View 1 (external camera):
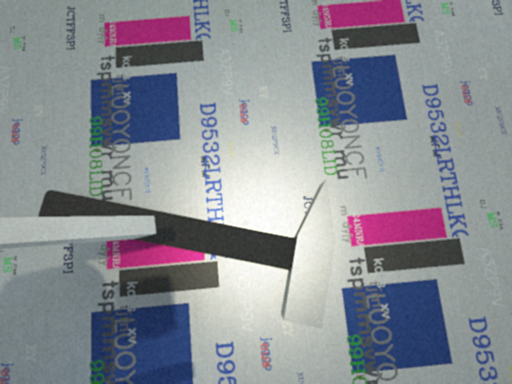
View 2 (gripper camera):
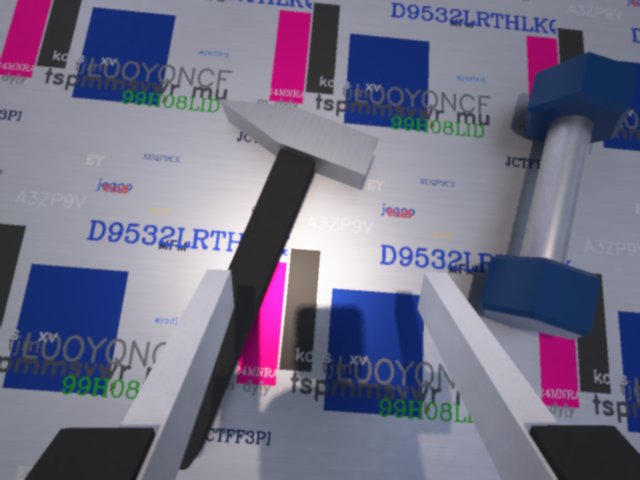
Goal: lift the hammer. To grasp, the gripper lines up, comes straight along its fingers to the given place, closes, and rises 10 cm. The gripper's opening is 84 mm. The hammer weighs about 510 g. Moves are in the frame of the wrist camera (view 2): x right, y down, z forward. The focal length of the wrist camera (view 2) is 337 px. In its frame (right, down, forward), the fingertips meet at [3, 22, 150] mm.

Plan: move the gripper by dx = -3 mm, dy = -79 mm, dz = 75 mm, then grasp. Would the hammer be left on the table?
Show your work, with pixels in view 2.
Open fingertips: [258, 152] and [383, 156]
Their height above the table: 12 mm
Way in: clear.
The fingers overlap it by 22 mm from their tips.
Width at the pads: 70 mm
Once gripped, the pads press on it about 15° from head-on.
Weight: about 510 g
Center of mass: [303, 158]
The pads can hold that.
Answer: No.

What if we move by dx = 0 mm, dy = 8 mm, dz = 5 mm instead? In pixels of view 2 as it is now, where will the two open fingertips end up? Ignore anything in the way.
[235, 302] and [417, 304]

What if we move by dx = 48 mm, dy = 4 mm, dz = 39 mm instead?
[336, 284] and [483, 286]

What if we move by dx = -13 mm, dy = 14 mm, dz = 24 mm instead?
[218, 308] and [381, 310]

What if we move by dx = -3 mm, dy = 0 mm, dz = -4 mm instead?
[224, 289] and [416, 291]
